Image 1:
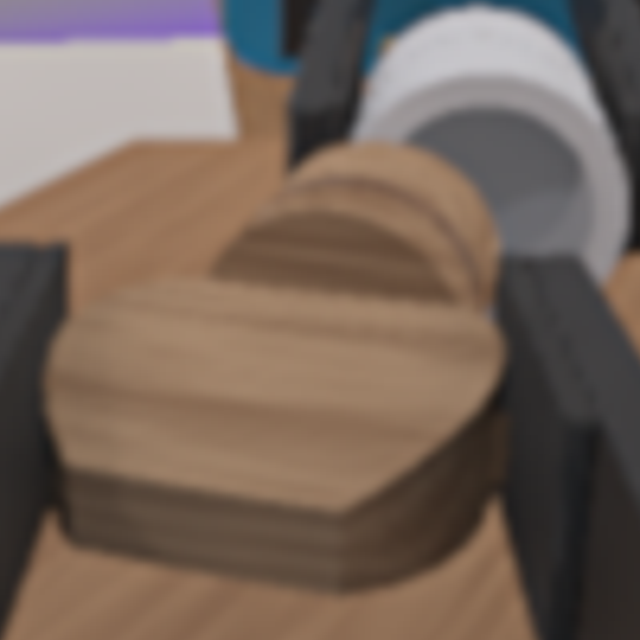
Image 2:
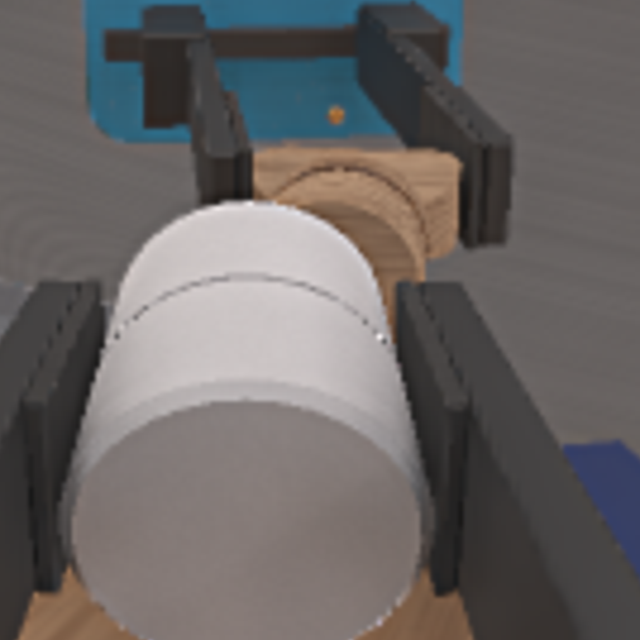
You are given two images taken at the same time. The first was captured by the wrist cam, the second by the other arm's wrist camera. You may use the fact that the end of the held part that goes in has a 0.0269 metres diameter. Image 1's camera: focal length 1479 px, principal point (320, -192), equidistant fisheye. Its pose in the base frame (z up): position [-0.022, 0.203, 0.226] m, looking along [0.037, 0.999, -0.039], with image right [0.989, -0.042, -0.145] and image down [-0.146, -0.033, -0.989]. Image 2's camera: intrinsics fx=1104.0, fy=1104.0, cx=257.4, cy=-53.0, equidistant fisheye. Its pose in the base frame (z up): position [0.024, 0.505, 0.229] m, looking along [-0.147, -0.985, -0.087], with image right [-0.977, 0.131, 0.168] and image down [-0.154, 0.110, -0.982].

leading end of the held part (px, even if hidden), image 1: (383, 251)
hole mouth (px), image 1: (483, 213)
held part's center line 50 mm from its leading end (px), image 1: (252, 455)
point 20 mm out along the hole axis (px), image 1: (487, 267)
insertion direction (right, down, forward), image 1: [0.09, -0.02, 1.00]
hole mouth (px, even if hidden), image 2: (249, 325)
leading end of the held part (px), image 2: (330, 286)
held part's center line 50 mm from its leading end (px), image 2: (357, 187)
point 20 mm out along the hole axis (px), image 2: (250, 266)
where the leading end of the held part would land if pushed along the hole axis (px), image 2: (337, 329)
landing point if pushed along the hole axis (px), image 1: (389, 214)
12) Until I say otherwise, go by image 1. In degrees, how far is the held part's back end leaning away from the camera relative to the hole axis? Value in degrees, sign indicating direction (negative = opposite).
2
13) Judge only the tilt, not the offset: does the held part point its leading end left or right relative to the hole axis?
right
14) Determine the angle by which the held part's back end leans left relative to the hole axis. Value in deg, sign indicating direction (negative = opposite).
9
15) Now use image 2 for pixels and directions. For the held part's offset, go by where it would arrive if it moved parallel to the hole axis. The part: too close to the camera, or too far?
Too far
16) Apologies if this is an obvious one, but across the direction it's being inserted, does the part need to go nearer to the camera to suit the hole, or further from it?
nearer
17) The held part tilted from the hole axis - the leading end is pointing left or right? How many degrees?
left, 9°
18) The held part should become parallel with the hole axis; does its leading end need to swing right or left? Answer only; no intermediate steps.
right
